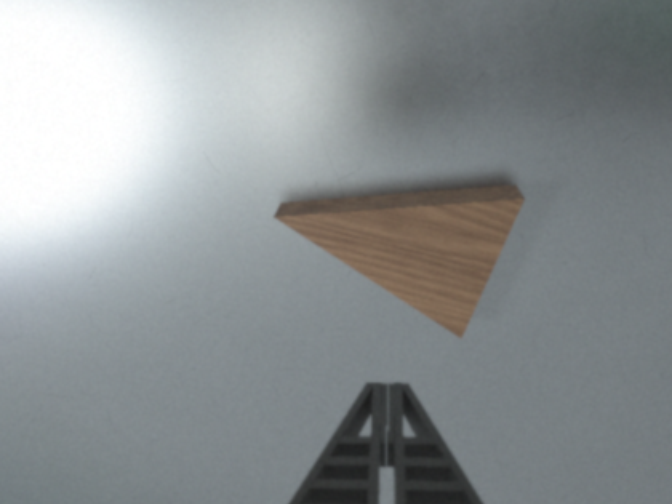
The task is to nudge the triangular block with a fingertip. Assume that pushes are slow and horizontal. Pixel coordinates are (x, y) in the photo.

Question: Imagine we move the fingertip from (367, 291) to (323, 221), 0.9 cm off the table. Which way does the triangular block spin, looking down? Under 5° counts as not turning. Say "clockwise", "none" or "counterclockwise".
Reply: clockwise
